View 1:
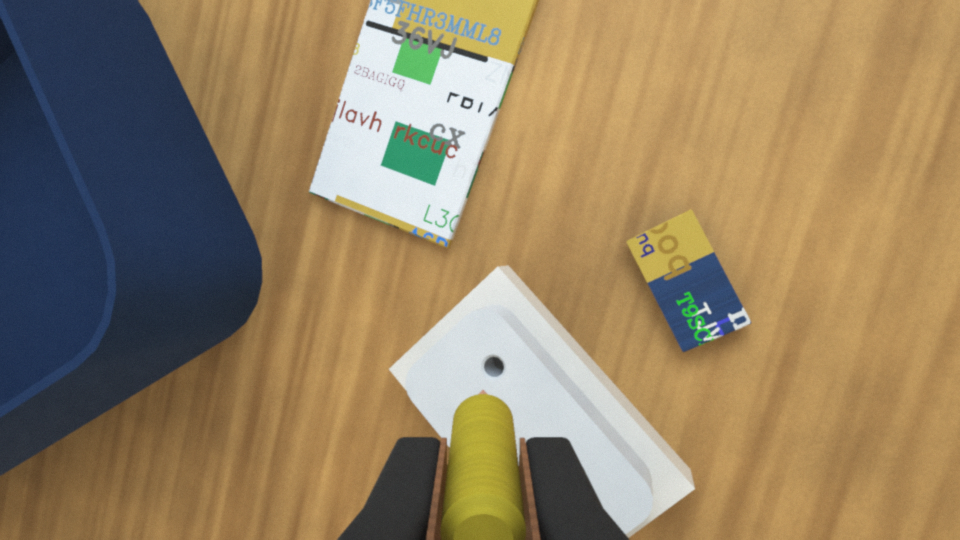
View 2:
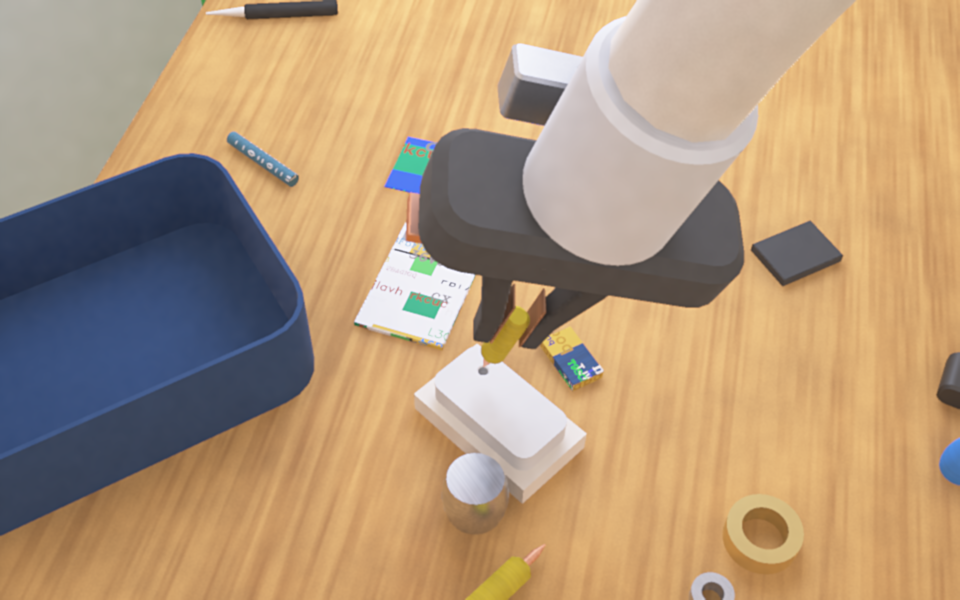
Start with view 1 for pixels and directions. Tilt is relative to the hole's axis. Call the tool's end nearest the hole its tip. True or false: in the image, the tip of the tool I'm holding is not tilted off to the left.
False
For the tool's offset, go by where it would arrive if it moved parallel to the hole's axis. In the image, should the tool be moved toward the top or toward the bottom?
Top
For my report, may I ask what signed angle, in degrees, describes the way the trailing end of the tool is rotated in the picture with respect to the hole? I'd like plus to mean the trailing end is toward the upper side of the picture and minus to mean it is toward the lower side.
-9°
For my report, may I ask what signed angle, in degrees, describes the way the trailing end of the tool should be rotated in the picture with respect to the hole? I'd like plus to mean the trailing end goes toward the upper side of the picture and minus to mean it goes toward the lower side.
+9°
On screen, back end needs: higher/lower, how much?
Higher, 9°
